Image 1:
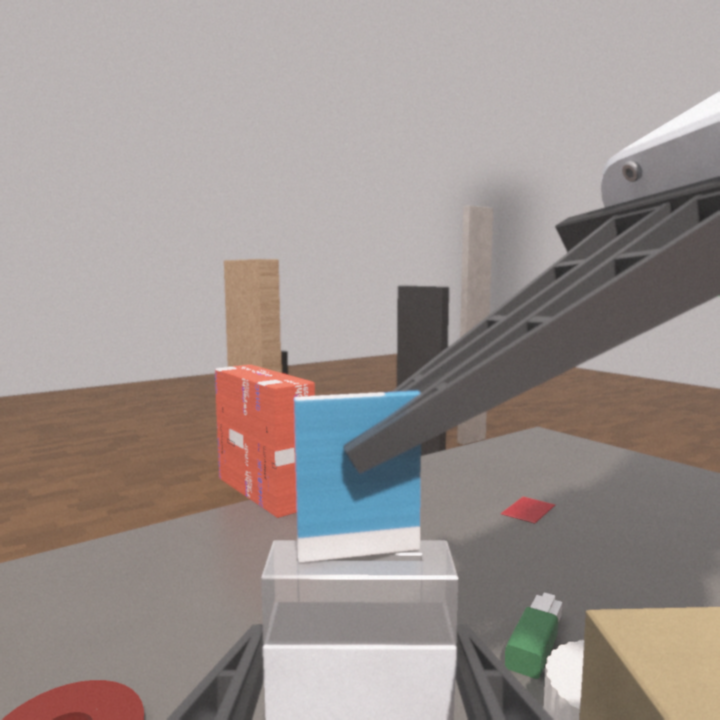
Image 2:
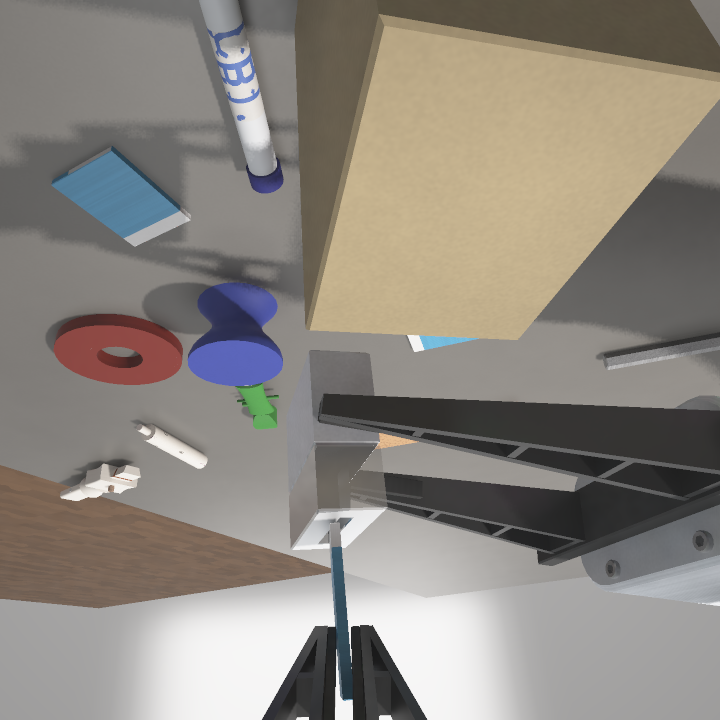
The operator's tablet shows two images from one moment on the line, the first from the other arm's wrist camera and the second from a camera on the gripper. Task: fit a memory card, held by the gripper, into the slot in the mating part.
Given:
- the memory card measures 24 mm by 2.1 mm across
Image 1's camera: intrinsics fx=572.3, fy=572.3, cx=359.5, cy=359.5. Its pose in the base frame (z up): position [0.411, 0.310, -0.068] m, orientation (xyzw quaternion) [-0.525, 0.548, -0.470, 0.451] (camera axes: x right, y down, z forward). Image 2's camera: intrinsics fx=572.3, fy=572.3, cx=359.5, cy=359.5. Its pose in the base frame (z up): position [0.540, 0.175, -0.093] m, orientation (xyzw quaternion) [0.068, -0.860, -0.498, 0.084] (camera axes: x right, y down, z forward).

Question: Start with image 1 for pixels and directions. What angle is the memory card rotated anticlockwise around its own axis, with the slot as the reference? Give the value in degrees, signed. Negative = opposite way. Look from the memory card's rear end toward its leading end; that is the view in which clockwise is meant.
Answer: 12
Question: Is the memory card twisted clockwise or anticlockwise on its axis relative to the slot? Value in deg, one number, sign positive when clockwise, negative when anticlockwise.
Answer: -12
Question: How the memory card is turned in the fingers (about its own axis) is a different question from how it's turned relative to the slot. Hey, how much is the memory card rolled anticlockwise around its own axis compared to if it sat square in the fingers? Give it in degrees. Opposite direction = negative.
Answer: -1
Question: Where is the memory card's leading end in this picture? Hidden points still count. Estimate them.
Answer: [359, 553]
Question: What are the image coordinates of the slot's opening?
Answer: [359, 557]
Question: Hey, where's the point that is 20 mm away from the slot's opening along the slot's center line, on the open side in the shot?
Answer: [359, 459]
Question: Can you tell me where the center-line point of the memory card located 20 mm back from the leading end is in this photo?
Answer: [358, 456]
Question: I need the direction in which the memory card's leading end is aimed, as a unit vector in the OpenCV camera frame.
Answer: [0.01, 0.98, 0.18]
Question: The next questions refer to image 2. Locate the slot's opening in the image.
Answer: [334, 531]
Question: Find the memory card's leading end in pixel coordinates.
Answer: [334, 535]
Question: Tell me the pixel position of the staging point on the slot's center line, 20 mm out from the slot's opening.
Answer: [340, 628]
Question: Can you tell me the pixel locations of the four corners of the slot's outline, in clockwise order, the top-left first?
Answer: [340, 517], [352, 517], [328, 543], [318, 544]
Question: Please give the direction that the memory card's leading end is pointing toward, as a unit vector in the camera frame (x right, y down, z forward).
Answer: [-0.10, -0.87, 0.48]
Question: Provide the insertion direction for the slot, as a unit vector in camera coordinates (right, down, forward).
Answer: [-0.09, -0.87, 0.49]
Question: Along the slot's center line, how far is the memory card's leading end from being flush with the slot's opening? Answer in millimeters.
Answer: 1 mm
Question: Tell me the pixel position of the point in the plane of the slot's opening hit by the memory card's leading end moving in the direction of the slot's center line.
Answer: [333, 531]
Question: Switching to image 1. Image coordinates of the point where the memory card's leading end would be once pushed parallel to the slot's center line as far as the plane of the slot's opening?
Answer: [359, 556]
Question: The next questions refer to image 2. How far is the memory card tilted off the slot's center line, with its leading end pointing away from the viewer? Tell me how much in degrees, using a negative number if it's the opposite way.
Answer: 0
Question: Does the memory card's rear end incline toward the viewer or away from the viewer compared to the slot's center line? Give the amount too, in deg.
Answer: 0 deg
